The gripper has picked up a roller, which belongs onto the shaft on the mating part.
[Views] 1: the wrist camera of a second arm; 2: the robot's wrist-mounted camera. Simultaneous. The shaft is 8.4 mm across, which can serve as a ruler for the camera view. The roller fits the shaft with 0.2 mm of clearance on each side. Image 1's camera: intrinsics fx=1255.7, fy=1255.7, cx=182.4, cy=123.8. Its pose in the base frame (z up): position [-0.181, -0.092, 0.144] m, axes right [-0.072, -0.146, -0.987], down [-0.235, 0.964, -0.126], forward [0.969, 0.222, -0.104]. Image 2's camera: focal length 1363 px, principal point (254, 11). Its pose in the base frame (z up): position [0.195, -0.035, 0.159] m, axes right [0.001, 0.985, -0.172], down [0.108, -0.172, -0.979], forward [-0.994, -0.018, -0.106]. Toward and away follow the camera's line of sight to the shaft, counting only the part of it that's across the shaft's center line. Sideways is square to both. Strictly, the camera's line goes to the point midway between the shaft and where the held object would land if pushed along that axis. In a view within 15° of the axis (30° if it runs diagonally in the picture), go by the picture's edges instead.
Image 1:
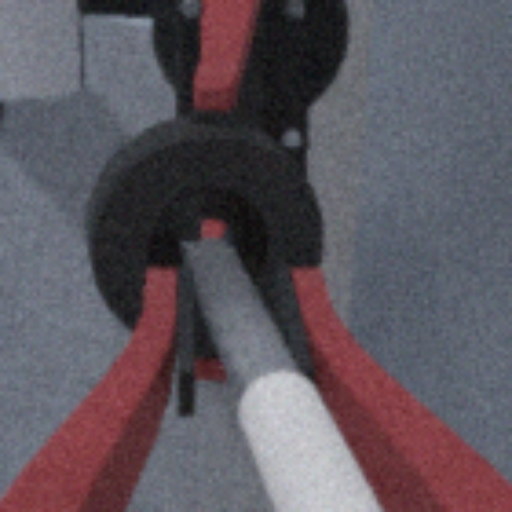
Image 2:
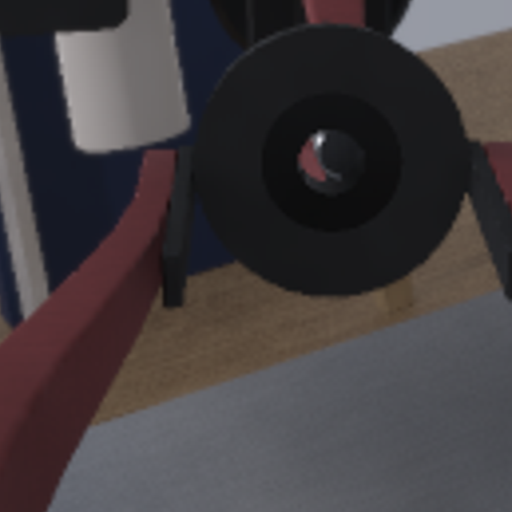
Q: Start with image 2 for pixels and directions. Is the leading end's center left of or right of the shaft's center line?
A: Left

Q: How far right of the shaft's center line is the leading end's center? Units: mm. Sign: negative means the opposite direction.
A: -2.4

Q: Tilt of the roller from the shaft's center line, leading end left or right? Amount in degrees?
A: 0°
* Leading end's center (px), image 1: (209, 246)
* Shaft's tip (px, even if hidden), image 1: (210, 261)
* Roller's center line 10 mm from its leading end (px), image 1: (199, 226)
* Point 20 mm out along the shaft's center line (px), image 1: (191, 221)
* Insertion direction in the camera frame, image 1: [0.14, 0.24, -0.96]
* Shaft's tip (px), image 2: (344, 151)
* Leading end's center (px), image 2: (328, 151)
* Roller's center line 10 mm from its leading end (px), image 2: (331, 161)
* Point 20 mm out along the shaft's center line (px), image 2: (353, 172)
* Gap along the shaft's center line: 0.3 mm
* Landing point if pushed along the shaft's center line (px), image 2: (328, 150)
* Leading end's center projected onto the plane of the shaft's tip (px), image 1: (209, 247)
